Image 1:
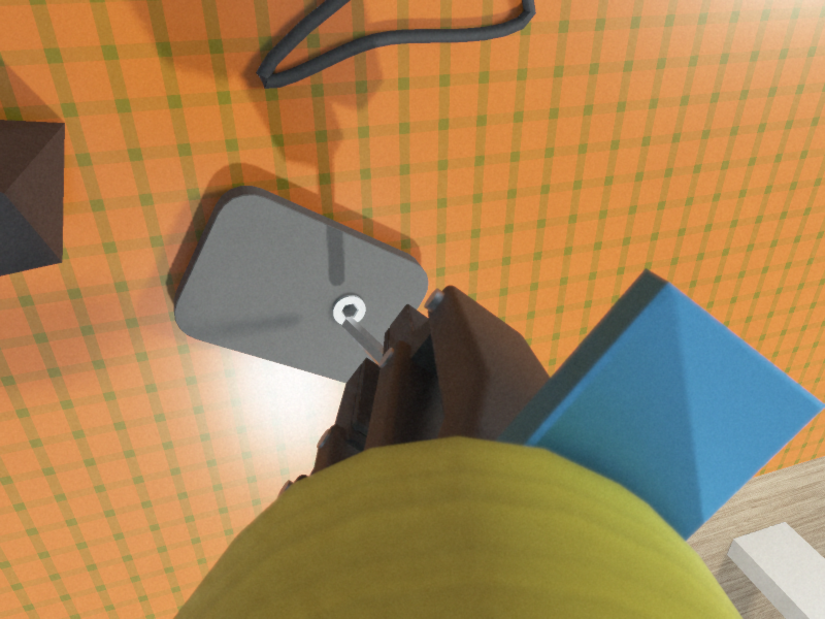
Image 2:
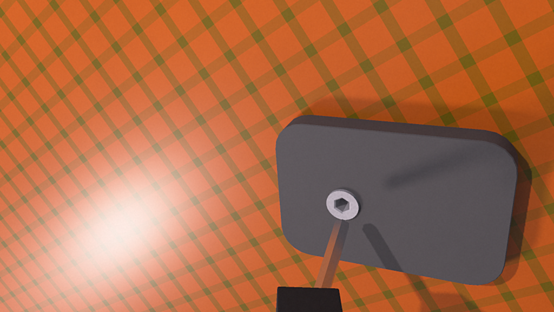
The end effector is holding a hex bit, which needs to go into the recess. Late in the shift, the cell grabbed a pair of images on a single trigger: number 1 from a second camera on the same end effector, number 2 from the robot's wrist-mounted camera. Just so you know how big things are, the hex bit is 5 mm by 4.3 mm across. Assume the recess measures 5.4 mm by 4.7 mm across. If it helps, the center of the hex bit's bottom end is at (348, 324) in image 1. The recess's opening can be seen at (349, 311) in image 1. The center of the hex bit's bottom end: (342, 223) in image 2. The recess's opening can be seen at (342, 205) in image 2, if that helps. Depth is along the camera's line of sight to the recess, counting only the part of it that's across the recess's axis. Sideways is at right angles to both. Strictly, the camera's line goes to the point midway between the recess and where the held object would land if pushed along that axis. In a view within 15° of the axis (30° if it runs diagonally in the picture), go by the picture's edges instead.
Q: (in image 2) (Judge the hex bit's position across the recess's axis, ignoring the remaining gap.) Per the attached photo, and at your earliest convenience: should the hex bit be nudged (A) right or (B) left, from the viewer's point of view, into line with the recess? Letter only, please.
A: B
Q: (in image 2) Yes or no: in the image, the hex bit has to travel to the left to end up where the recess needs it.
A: Yes
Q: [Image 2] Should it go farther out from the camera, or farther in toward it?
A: Farther out from the camera, 1.4 mm.
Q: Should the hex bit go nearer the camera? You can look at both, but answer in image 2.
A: No
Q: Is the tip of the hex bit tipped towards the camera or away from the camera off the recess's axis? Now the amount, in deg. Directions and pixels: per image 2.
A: towards, 11 degrees
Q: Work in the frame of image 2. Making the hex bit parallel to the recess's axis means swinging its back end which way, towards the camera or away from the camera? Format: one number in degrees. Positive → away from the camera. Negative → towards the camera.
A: -11
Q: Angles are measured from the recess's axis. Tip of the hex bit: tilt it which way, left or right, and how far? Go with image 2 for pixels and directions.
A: 8° to the right
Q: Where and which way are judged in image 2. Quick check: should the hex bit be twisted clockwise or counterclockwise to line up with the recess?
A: counterclockwise
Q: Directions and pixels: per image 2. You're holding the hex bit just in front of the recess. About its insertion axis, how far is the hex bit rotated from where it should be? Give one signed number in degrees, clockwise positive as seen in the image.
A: +7°
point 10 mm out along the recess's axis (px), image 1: (357, 326)
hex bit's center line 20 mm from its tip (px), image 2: (326, 274)
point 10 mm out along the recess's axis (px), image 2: (333, 221)
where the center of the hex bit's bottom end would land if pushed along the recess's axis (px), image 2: (351, 206)
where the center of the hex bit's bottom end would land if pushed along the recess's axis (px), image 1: (341, 308)
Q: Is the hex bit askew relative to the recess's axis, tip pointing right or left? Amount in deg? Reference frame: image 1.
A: left, 8 degrees
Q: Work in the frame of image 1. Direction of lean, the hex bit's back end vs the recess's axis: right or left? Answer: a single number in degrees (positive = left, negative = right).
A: -8
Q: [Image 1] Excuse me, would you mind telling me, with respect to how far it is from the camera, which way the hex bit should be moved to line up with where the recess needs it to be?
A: Farther from the camera
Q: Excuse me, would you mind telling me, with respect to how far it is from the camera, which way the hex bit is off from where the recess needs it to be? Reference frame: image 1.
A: Too near the camera
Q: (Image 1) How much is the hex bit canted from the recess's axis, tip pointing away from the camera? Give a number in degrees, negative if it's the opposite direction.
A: 11
